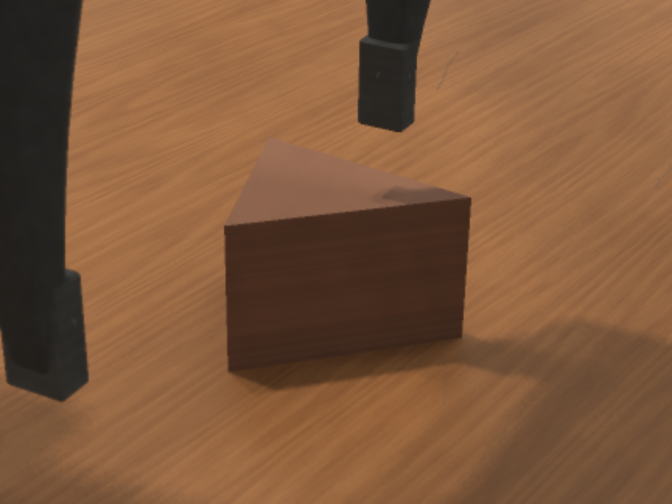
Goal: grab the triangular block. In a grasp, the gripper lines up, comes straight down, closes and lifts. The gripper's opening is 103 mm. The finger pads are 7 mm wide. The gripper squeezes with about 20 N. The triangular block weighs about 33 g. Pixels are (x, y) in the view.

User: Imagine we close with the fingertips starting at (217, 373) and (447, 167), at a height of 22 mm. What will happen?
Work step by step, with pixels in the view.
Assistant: Way in: clear.
The fingers overlap it by 13 mm from their tips.
Width at the pads: 26 mm
Once gripped, the pads press on it about 25° from head-on.
Weight: about 33 g
Center of mass: (321, 256), 9 mm horizontally from the middle of where it's gripped
The pads can hold that.
Answer: It's held firmly, and lifts cleanly.
